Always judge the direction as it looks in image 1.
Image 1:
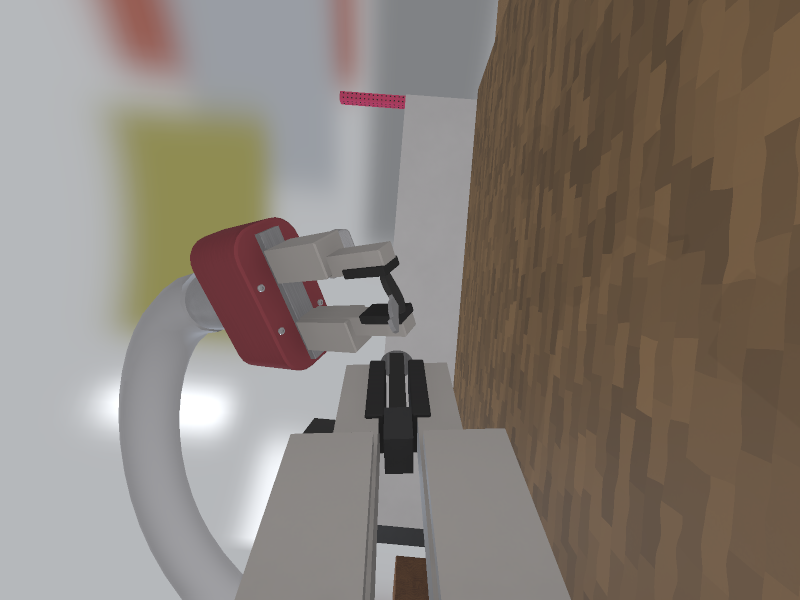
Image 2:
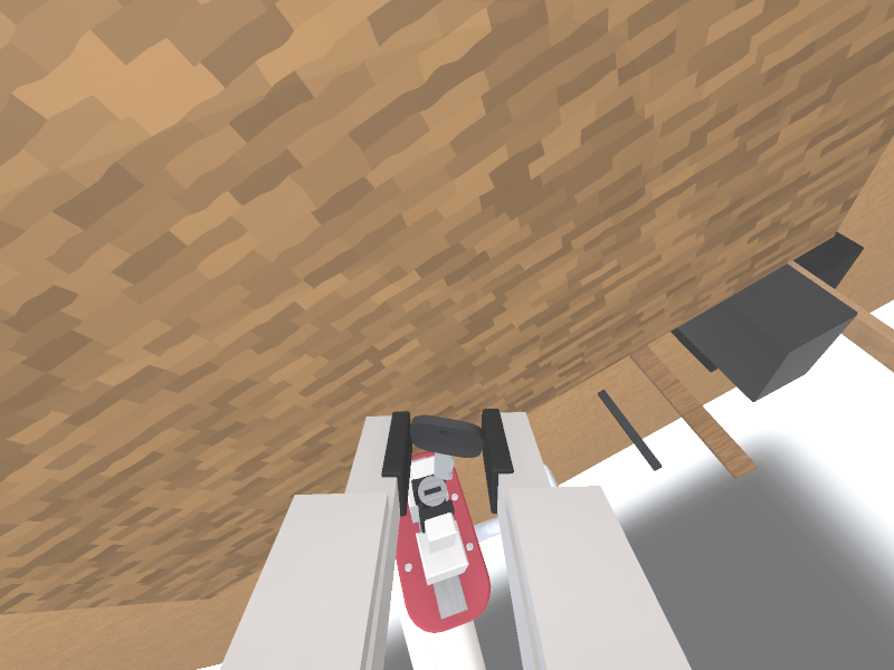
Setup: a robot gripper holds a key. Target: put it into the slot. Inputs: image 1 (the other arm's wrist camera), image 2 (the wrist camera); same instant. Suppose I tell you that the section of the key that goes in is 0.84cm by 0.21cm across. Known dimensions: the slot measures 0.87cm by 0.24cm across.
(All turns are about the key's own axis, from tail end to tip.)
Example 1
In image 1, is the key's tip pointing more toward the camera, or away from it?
toward
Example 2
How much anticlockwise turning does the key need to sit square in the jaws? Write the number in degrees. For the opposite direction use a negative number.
-12
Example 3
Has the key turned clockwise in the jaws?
no
